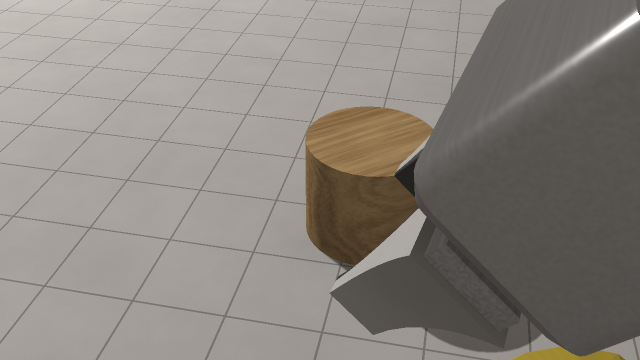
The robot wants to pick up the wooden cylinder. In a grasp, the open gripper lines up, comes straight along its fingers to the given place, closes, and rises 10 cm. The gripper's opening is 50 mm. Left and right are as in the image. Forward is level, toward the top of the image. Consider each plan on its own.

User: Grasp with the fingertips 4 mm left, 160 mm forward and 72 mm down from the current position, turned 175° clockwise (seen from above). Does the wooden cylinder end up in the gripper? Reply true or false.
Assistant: false

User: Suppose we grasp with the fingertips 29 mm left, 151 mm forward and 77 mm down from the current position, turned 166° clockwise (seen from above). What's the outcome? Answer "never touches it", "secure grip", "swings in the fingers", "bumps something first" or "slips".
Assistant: slips
